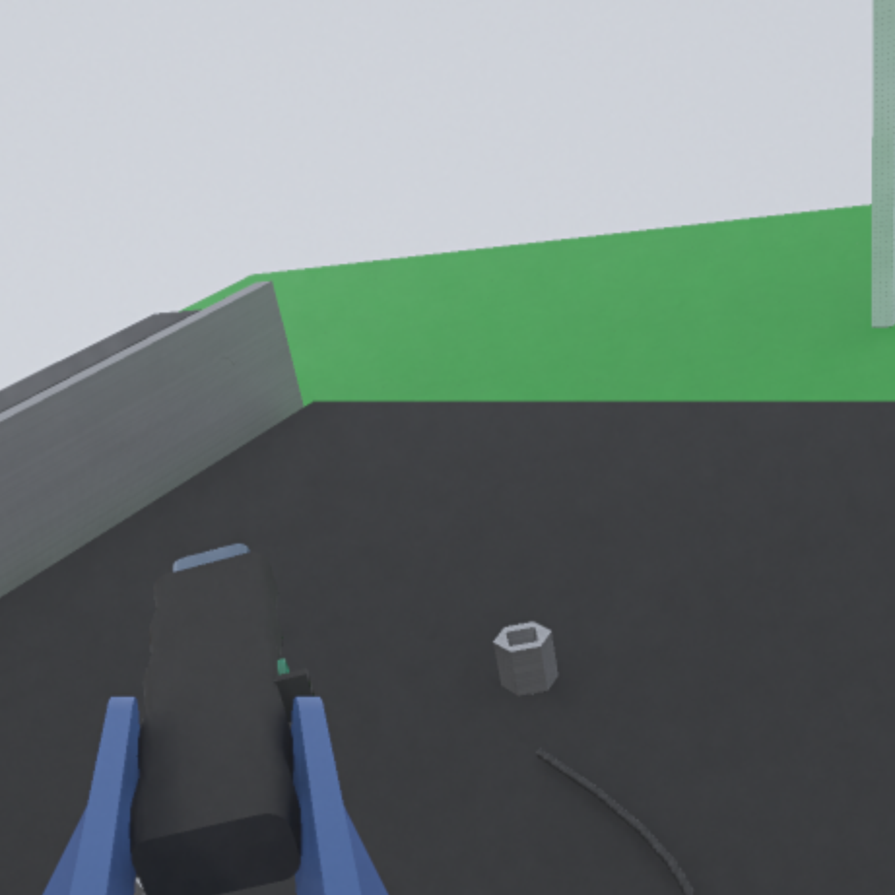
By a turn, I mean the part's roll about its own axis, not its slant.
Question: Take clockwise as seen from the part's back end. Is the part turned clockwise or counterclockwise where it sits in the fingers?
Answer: counterclockwise
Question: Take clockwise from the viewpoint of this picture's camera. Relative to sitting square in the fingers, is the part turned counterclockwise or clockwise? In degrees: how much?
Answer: counterclockwise, 16 degrees
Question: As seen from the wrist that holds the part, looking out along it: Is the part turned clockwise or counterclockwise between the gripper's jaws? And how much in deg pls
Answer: counterclockwise, 16 degrees
